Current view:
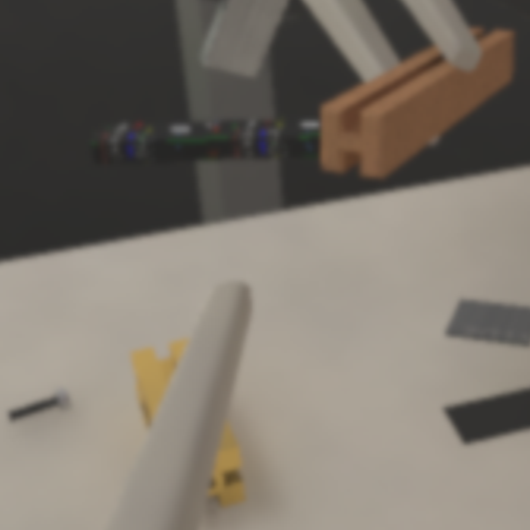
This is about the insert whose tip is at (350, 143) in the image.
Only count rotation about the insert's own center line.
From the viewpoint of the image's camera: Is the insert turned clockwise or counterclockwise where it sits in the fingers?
Counterclockwise
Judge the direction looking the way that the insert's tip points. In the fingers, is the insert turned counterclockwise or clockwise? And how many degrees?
Clockwise, 26°
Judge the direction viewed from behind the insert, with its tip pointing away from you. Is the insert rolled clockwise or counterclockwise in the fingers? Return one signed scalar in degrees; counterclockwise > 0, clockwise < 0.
-26
